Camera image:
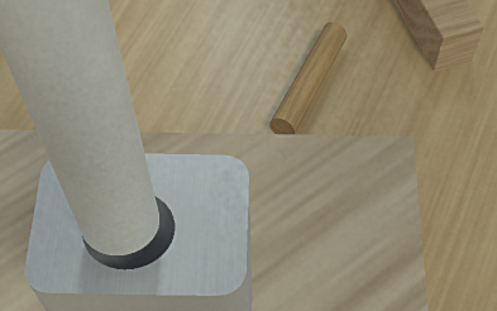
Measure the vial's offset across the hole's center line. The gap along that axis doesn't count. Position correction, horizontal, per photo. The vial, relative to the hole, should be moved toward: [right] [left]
Right
